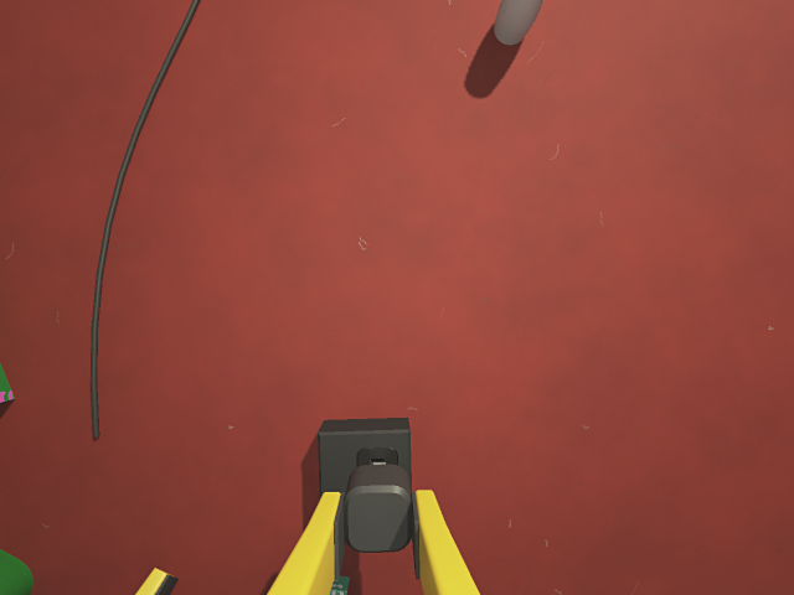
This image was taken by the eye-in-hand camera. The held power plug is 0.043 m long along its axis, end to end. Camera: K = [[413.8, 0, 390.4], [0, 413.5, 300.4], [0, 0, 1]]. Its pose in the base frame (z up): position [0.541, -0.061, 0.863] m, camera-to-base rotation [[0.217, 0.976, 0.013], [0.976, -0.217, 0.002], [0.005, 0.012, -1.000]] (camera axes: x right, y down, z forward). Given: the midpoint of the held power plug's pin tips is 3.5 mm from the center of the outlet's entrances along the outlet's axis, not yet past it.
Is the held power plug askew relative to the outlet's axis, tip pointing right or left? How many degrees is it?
0°
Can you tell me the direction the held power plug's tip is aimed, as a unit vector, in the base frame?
[0.00, 0.00, -1.00]
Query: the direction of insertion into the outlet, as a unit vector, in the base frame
[0.00, 0.00, -1.00]
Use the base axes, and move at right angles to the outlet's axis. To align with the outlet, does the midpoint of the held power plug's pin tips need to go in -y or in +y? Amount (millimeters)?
1.3 mm -y
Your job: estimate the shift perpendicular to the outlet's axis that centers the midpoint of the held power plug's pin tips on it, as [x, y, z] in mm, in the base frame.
[-0.1, -1.3, 0.0]
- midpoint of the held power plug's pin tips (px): (380, 475)
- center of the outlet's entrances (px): (377, 473)
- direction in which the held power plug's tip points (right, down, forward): [0.00, -0.01, 1.00]
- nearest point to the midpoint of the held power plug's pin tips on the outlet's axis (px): (377, 476)
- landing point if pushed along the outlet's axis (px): (380, 473)
